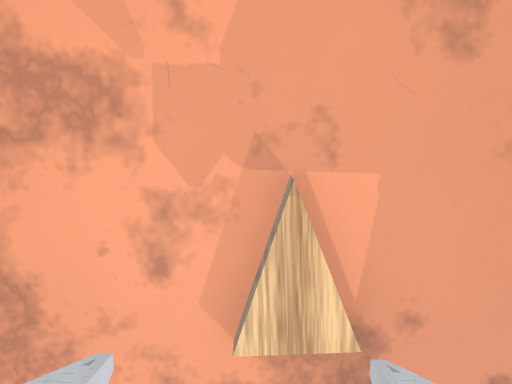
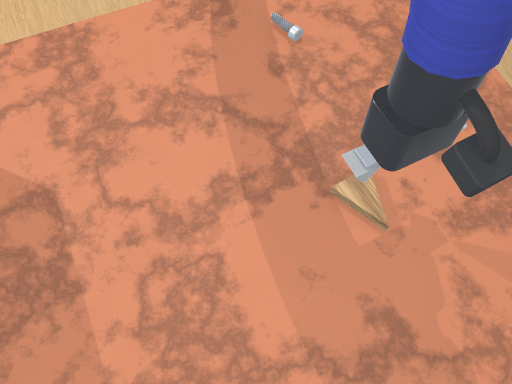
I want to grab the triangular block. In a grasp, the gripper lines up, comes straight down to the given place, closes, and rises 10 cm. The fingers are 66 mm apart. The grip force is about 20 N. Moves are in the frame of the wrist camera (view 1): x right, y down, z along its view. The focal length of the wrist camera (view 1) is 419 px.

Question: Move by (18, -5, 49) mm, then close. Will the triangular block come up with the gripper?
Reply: No.

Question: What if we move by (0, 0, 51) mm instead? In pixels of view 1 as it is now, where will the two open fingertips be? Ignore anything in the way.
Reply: (158, 307) and (333, 311)
